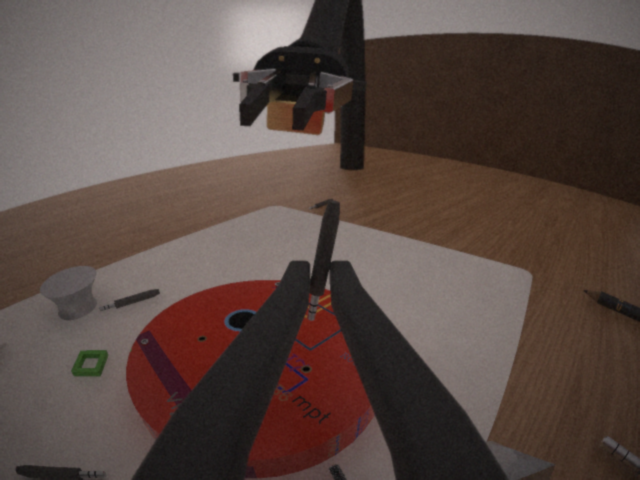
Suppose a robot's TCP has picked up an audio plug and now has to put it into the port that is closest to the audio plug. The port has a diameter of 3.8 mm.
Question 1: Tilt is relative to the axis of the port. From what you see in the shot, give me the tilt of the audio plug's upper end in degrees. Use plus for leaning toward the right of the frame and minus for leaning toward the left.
10°

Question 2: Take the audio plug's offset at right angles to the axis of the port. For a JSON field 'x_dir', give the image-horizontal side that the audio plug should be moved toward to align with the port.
left

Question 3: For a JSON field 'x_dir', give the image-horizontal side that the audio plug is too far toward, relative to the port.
right

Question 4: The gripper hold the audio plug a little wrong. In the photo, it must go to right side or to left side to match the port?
Left side

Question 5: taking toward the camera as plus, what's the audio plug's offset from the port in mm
+3.4 mm
